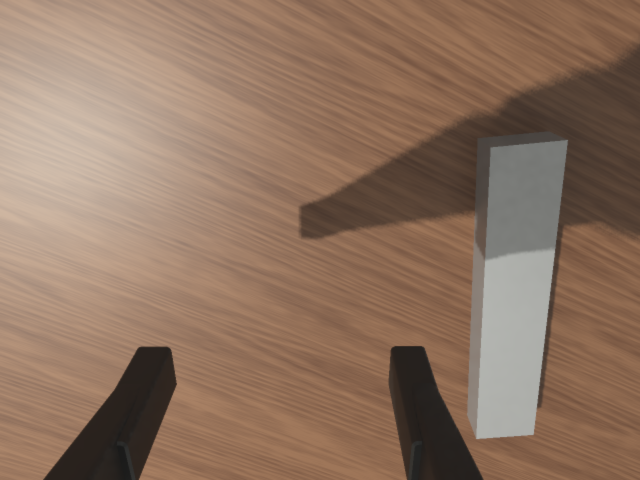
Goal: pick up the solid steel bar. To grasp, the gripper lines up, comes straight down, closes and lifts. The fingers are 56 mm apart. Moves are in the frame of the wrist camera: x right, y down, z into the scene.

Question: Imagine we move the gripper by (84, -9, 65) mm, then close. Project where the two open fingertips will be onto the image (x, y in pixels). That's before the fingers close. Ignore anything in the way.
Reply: (435, 300) and (576, 300)

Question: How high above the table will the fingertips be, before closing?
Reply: 4 mm

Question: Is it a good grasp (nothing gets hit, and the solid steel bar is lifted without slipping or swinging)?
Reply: Yes
